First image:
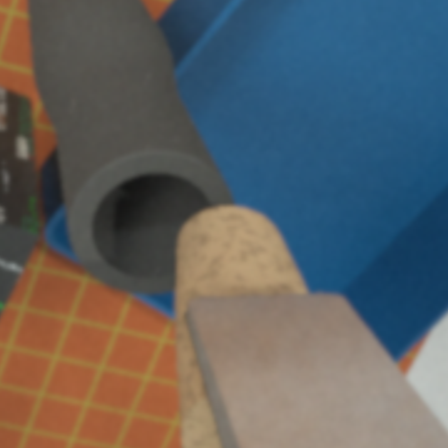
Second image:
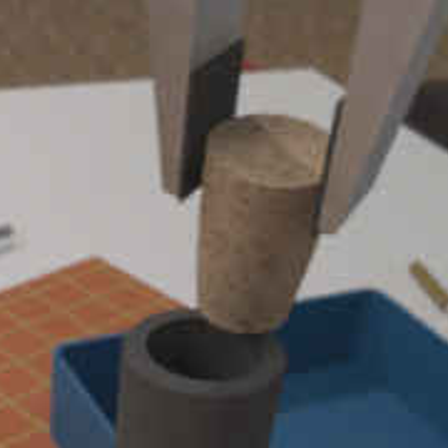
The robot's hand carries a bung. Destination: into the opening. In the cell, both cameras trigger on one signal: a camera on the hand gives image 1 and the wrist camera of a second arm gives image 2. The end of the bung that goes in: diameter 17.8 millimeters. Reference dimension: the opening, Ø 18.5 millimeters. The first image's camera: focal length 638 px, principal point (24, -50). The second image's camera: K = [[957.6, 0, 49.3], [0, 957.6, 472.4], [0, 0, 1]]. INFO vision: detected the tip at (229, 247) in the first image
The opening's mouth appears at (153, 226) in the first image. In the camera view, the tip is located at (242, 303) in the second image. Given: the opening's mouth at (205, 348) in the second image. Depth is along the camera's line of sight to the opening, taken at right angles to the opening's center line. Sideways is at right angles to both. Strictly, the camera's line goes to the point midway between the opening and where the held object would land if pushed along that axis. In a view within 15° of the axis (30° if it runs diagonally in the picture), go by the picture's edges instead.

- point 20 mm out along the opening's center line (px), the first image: (189, 339)
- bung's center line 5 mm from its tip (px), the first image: (235, 275)
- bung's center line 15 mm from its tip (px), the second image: (259, 223)
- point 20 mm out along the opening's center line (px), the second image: (223, 227)
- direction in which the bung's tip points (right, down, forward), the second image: [-0.01, 0.65, 0.76]
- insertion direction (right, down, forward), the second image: [-0.03, 0.77, 0.63]
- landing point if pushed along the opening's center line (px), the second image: (239, 322)
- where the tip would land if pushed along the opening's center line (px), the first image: (221, 231)
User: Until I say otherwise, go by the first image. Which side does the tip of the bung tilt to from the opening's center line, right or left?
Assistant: right
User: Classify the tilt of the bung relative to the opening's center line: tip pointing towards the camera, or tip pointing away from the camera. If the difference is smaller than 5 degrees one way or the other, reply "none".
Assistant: none
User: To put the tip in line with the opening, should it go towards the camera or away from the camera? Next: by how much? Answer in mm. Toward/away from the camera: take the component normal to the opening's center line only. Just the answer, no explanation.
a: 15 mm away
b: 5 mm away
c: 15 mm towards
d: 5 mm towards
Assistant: d
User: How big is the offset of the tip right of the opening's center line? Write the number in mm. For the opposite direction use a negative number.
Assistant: +9
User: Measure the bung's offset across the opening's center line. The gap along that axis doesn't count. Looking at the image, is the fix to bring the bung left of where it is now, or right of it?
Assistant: The fix is to bring it left.
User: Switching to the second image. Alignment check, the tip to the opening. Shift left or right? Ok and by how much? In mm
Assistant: 5 mm left
